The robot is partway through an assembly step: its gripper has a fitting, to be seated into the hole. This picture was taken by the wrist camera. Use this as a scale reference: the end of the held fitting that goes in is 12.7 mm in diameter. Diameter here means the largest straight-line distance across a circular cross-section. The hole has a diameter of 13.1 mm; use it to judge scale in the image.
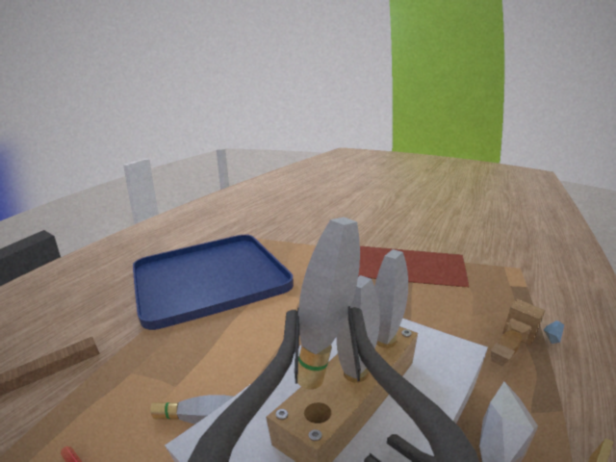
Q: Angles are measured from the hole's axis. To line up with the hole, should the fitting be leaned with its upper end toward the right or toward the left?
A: Its upper end should be leaned toward the left.
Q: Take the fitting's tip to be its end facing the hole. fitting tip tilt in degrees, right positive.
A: -12
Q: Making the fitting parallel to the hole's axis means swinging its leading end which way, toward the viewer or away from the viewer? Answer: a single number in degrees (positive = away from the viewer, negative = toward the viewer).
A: 4
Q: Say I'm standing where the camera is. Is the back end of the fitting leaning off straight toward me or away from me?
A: Away
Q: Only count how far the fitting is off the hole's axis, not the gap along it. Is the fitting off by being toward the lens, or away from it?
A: Away from the lens, 4.7 mm.
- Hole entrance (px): [317, 412]
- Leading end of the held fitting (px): [308, 379]
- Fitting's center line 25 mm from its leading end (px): [319, 335]
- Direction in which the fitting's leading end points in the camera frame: [-0.16, 0.94, 0.31]
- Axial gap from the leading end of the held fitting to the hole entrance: 18.8 mm
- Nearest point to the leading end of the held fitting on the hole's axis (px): [316, 387]
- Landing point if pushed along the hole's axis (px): [310, 405]
